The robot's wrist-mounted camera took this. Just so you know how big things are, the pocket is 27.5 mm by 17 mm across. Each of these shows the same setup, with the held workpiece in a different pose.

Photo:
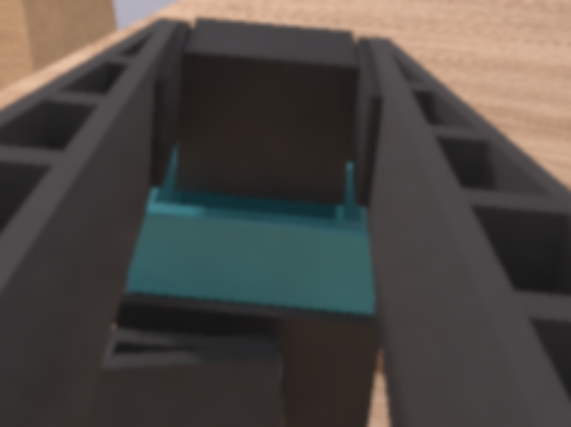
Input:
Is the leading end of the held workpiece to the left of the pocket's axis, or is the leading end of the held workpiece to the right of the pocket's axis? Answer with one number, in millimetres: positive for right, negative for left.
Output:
0.0
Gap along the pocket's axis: 0.5 mm

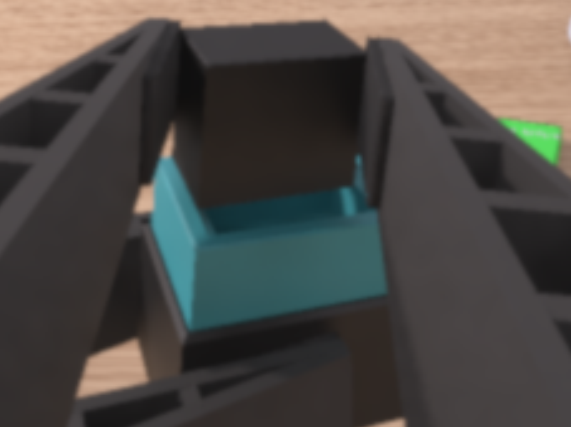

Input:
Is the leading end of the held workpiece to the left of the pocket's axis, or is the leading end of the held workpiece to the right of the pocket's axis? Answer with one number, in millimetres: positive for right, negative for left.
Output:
-3.7
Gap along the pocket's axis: 2.6 mm

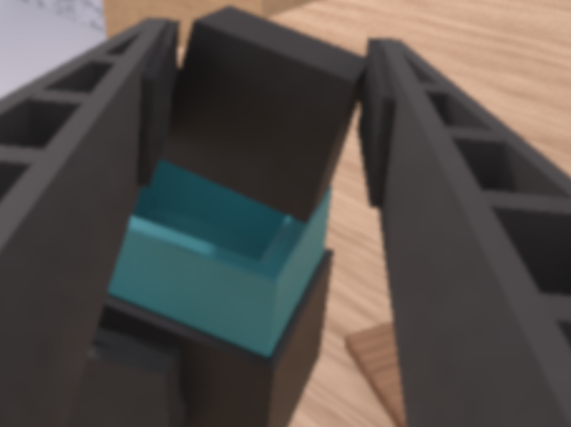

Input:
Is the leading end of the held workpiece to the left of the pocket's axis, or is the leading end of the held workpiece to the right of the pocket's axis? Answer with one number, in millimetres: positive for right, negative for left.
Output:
6.5
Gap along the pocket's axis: 6.1 mm

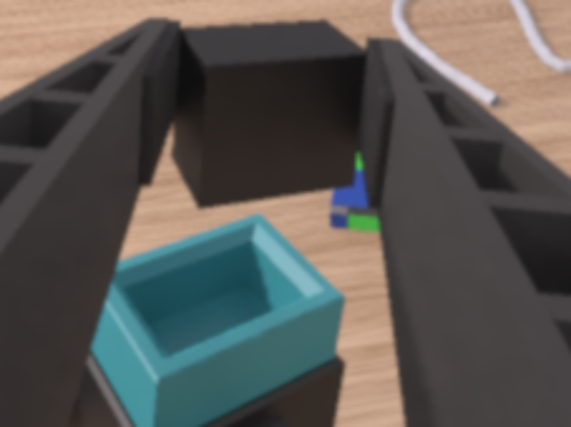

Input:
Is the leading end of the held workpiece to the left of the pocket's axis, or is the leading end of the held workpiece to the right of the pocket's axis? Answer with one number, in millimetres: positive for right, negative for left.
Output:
5.3
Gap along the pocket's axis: 23.9 mm

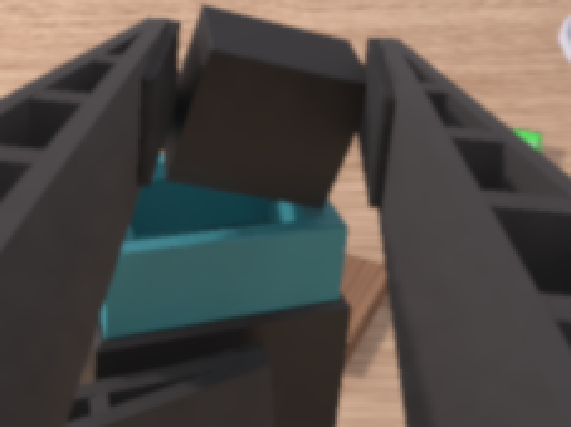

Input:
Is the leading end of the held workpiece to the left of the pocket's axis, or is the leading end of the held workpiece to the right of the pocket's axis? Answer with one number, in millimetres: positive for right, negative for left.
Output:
4.2
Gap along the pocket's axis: 4.1 mm

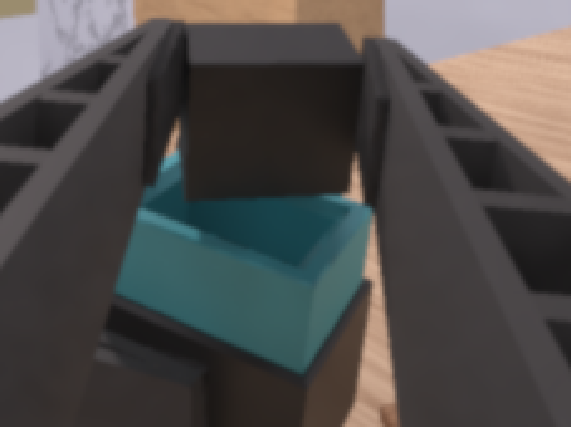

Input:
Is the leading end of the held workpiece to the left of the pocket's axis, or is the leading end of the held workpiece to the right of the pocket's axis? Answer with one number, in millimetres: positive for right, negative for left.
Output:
2.8
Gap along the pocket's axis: 4.4 mm

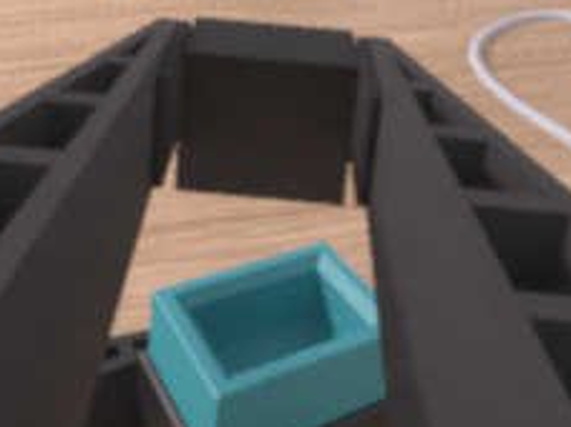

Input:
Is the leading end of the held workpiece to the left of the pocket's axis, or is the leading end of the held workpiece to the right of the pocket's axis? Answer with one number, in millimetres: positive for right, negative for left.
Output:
-5.2
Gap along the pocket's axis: 27.2 mm

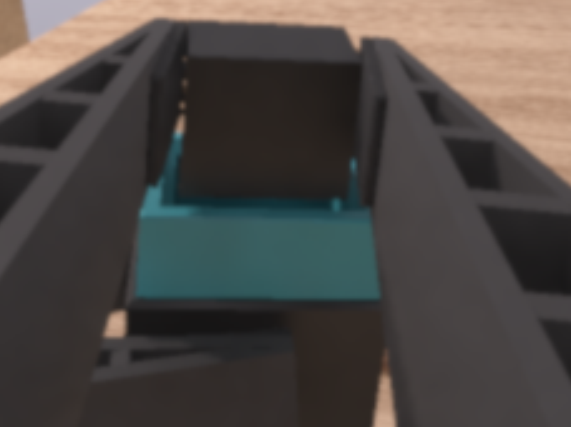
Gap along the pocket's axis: 0.2 mm
